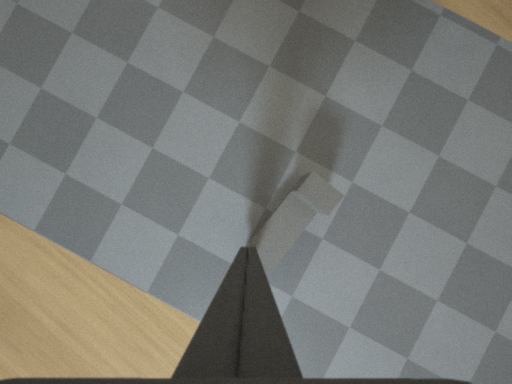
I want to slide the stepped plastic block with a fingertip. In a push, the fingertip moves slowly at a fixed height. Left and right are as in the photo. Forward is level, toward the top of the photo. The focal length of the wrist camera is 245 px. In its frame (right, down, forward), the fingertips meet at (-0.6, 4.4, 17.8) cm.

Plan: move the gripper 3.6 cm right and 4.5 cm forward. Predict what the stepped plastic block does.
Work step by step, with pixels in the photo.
The push goes from (248, 252) to (297, 190).
In the photo, it goes mostly up.
The center of mass is at (296, 212).
The push's line passes left of the center of mass.
Pushing up, left of the center of mass, turns it clockwise.
Answer: It slides, and turns clockwise by about 10° (seen from above).
